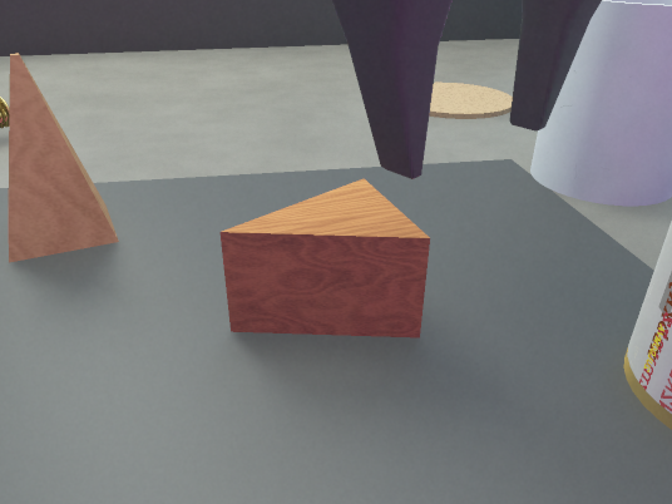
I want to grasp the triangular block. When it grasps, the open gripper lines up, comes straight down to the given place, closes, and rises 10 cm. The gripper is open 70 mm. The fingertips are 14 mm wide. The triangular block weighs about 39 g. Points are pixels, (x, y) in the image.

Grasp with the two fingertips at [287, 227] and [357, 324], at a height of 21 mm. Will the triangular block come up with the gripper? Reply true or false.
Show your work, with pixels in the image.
Way in: clear.
The fingers overlap it by 18 mm from their tips.
Width at the pads: 32 mm
Once gripped, the pads press on it about 25° from head-on.
Weight: about 39 g
Center of mass: [339, 263], 9 mm horizontally from the middle of where it's gripped
The pads can hold that.
Answer: true
